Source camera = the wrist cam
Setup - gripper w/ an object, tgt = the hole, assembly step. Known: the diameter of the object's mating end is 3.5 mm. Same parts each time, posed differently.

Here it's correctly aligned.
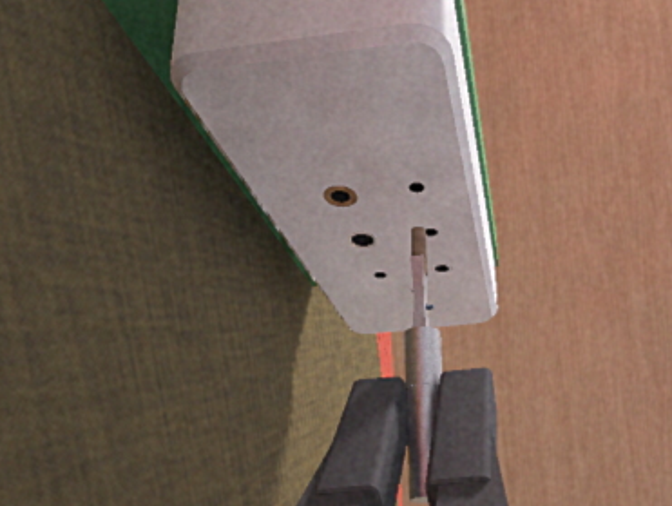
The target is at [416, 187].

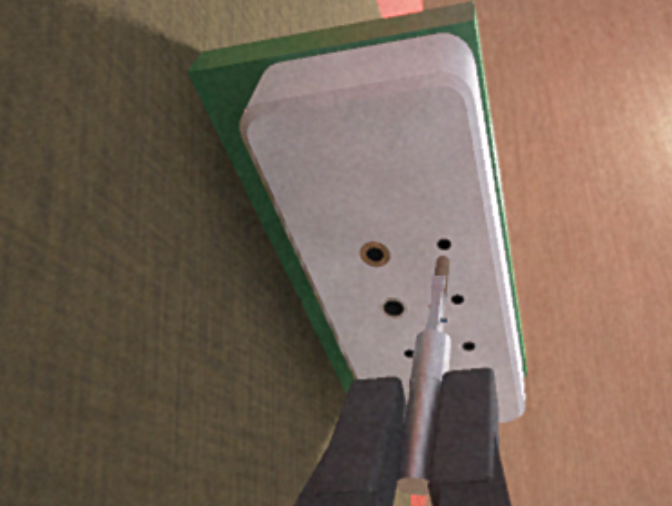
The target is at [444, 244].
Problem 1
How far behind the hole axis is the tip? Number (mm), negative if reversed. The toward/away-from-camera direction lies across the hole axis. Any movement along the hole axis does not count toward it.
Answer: -1.5

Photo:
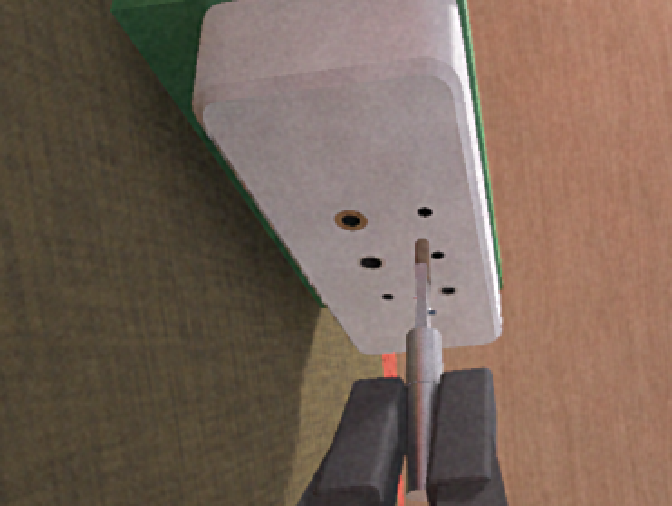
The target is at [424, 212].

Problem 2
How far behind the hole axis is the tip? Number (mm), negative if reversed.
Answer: -0.6

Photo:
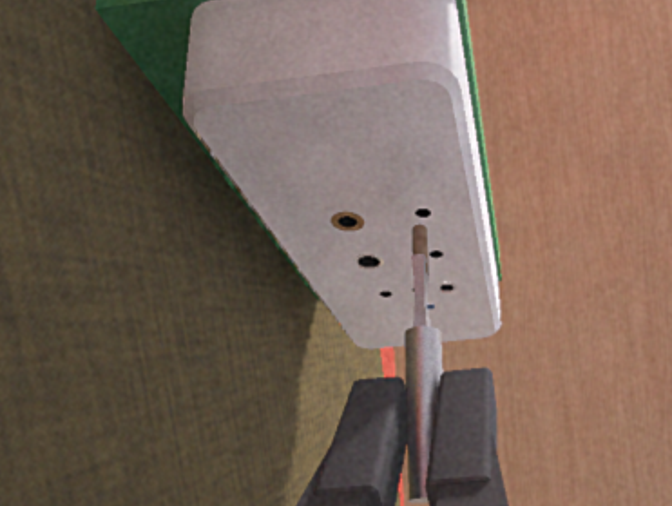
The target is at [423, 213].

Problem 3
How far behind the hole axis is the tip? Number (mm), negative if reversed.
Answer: -4.3

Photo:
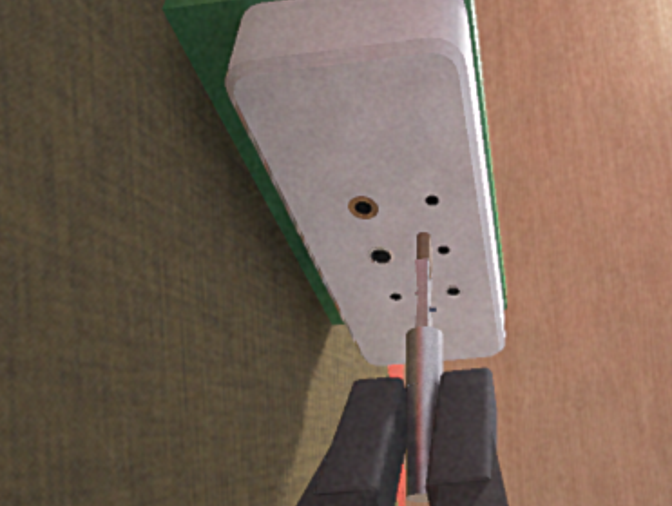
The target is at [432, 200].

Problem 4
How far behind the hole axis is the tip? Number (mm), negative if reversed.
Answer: -8.2

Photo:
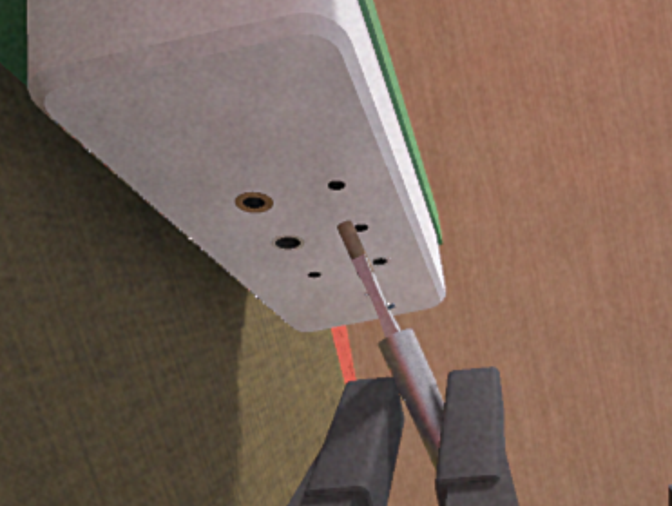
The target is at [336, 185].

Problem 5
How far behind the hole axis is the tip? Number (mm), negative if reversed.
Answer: -0.9

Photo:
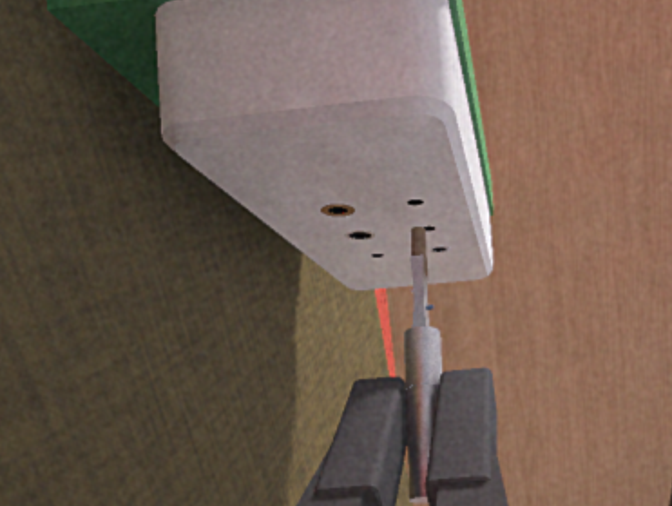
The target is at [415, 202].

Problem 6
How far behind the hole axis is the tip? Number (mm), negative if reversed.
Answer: -1.5

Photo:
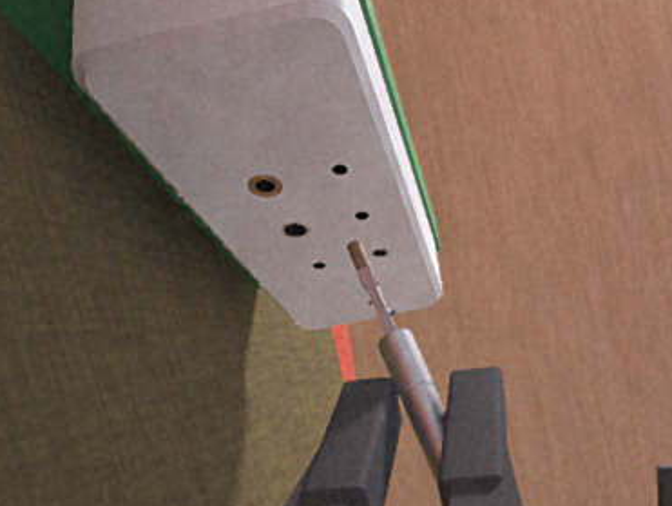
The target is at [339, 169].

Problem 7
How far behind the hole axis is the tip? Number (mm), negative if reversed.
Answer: 0.7
